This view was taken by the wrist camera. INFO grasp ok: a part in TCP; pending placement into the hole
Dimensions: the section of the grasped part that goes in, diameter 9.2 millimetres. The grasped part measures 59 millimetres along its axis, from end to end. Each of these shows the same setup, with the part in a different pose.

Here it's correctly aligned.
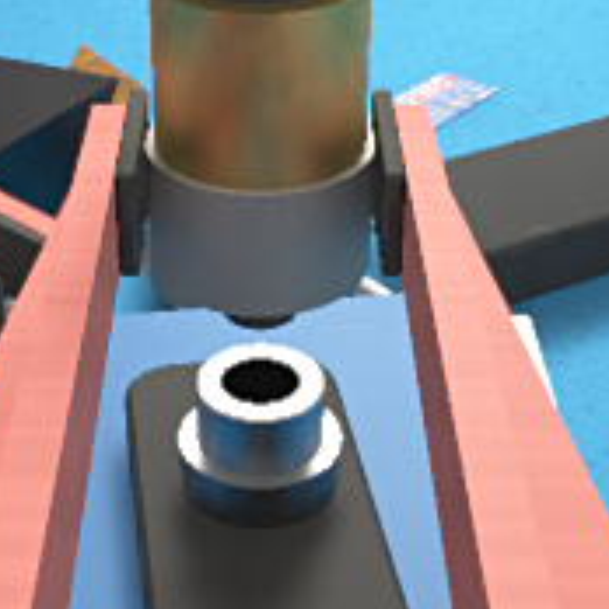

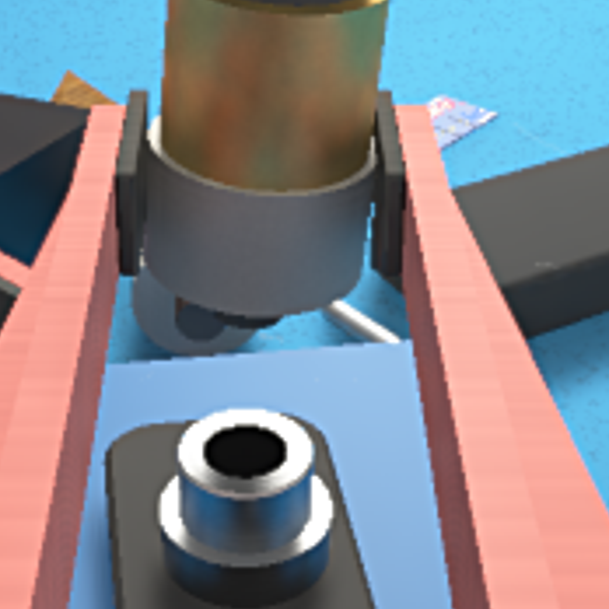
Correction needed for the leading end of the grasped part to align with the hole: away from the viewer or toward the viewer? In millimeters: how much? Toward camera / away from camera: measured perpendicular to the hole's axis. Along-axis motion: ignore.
Toward, 12 mm

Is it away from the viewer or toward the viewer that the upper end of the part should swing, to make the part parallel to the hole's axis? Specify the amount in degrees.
0.0°

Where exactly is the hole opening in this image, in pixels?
(245, 450)

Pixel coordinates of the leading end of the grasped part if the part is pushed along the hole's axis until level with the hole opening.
(248, 385)

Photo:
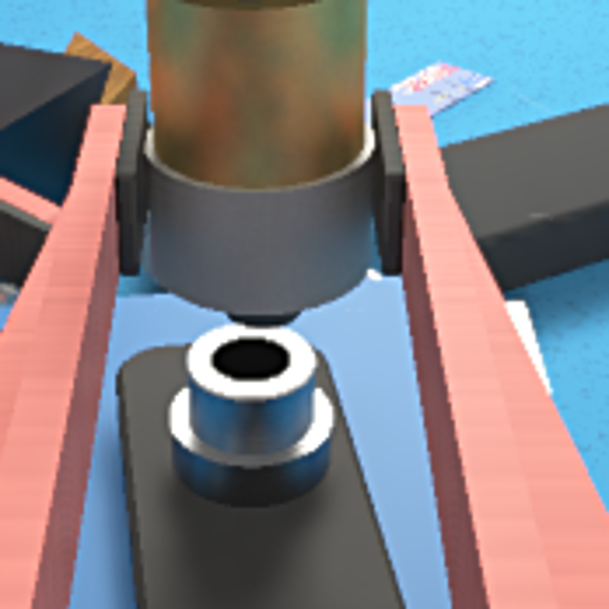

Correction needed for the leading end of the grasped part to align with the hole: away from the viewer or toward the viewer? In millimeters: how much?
Away, 1 mm

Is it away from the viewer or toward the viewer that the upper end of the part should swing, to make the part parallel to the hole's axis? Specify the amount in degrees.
Toward, 0.9°

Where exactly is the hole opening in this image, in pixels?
(251, 358)

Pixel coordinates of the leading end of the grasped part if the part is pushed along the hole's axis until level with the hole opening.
(263, 362)

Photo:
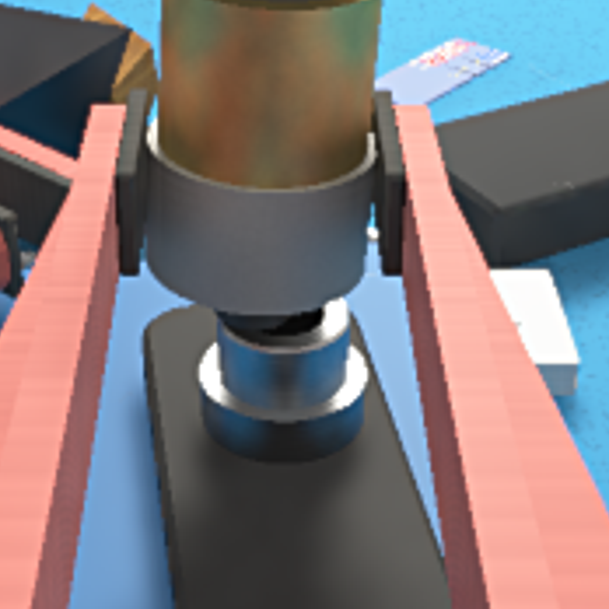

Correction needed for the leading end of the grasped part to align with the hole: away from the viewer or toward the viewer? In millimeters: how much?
0 mm

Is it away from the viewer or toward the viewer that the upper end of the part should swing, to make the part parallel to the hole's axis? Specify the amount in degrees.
Toward, 0.9°

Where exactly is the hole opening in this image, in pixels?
(283, 312)

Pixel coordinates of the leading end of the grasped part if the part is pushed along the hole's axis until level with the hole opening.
(251, 312)

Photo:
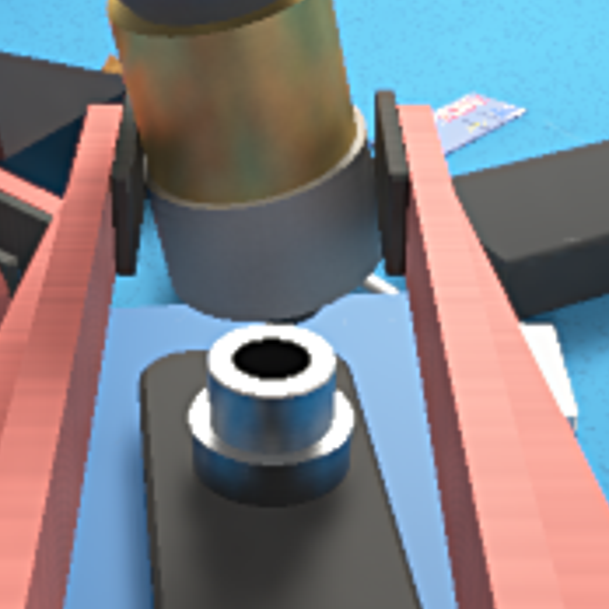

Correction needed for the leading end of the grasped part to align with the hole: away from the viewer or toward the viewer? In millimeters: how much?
0 mm

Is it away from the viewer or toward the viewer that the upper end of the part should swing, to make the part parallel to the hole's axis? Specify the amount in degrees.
Away, 5.7°

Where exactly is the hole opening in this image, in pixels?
(271, 358)

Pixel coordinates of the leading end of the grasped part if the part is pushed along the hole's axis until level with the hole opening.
(288, 358)

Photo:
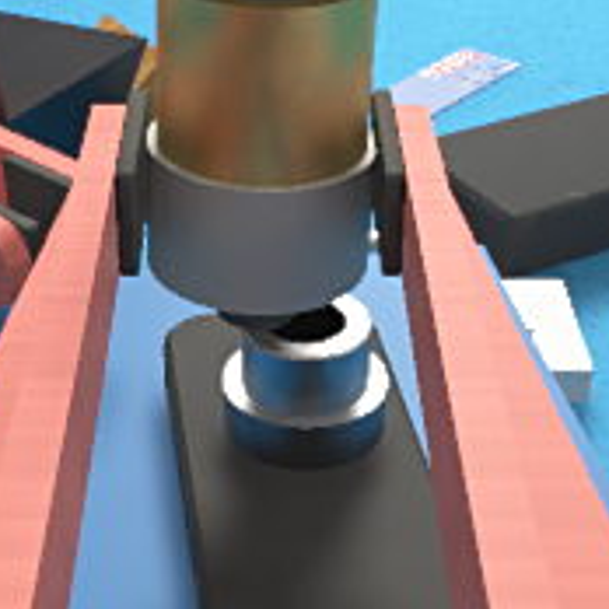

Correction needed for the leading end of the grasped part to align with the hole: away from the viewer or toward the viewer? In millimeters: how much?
Away, 1 mm

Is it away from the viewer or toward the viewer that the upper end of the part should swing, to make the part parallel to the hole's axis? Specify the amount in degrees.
Toward, 0.9°

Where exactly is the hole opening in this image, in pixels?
(306, 320)

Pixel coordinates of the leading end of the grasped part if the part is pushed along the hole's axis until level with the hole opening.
(255, 326)

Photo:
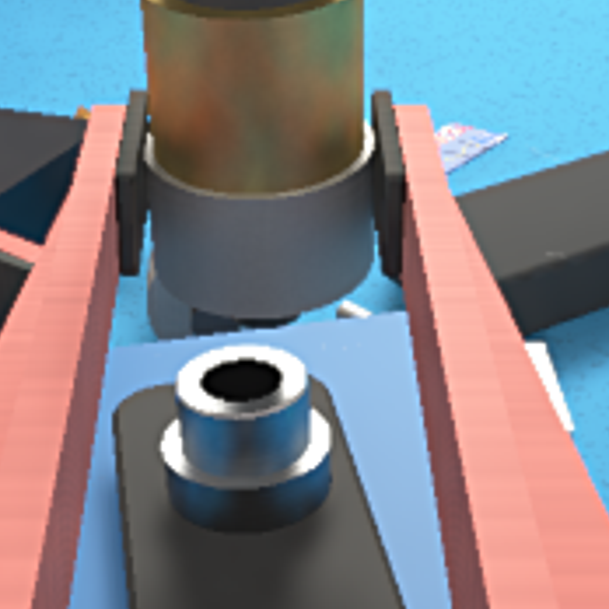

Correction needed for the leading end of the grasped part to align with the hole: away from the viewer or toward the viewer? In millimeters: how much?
Toward, 5 mm

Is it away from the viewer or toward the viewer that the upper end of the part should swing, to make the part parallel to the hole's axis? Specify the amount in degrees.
Away, 6.0°

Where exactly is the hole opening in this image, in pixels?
(241, 379)

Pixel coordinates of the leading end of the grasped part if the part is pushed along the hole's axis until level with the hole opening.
(269, 355)

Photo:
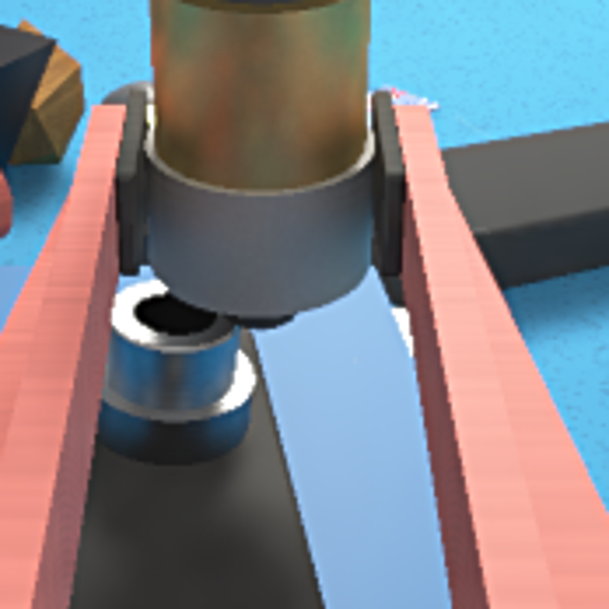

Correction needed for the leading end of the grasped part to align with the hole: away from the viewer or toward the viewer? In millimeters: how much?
Toward, 1 mm

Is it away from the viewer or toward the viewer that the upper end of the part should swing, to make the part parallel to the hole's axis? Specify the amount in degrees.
Away, 2.5°

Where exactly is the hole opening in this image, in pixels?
(174, 312)

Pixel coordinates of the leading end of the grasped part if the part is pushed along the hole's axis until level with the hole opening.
(259, 313)
